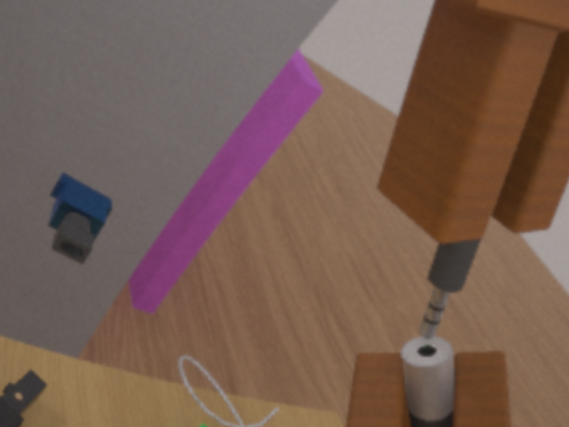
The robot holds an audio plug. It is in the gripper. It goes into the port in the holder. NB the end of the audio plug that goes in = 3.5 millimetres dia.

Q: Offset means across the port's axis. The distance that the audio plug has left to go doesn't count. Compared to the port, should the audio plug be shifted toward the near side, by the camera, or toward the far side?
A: Toward the near side, 3.6 mm.
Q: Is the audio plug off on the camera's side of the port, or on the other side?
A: the other side
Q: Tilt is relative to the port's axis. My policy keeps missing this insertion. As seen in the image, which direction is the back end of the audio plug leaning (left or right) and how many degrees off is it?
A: Right, 19.7 degrees
